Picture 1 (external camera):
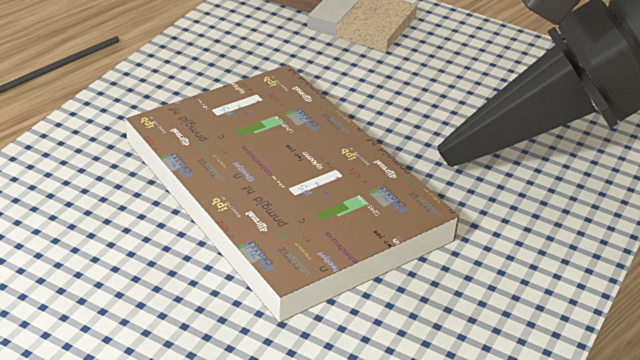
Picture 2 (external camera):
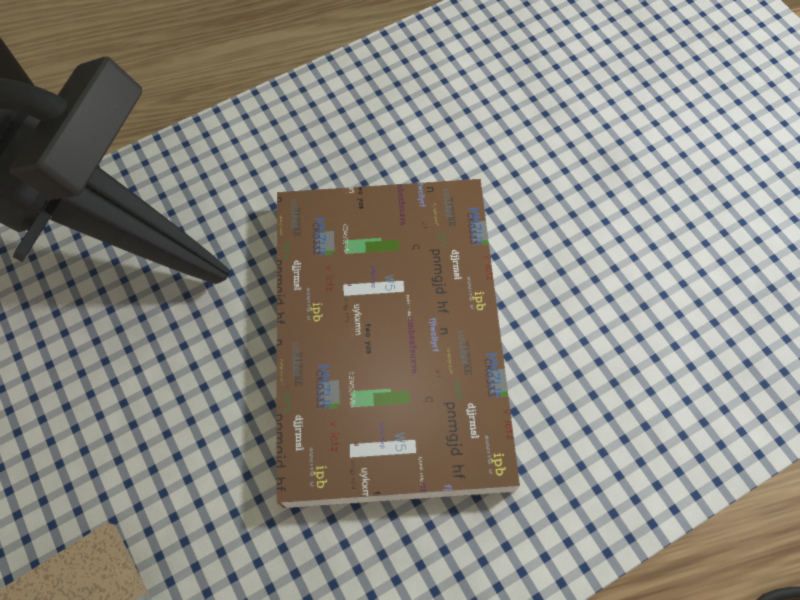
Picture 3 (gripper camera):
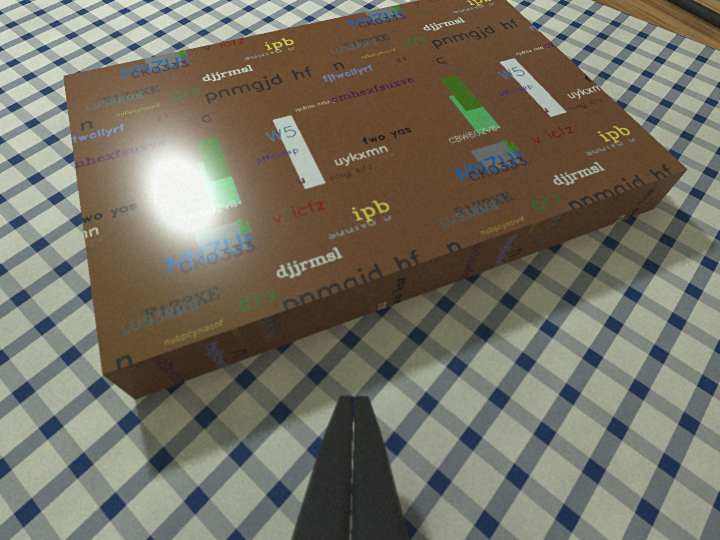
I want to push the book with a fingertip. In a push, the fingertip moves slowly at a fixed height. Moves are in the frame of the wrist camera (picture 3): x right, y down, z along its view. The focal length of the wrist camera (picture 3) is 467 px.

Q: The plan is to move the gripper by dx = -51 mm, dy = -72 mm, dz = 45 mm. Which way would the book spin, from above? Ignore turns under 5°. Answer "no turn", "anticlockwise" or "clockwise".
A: clockwise
